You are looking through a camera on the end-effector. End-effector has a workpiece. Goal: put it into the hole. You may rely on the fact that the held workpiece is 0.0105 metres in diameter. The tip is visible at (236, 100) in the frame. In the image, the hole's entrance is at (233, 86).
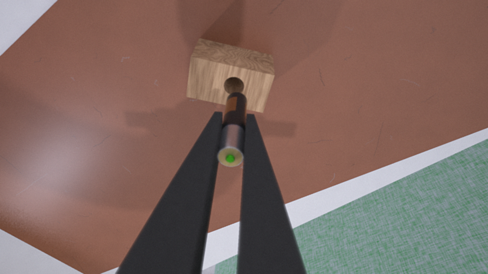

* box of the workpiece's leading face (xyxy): [227, 92, 246, 109]
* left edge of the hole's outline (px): (223, 84)
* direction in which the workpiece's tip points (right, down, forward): [0.04, -0.61, 0.79]
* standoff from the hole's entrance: 22.1 mm
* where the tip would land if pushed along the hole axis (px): (239, 80)
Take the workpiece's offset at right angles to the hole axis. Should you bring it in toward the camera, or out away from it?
Out away from it
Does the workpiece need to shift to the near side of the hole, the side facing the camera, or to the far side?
far
